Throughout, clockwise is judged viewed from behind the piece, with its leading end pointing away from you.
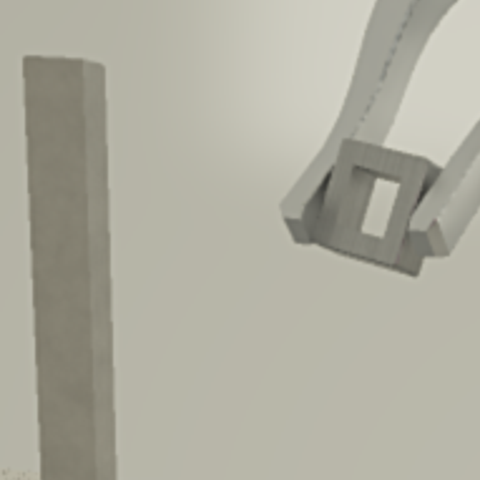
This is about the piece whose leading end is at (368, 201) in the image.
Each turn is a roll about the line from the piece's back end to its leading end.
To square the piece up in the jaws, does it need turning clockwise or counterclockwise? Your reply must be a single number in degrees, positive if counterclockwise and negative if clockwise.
-9
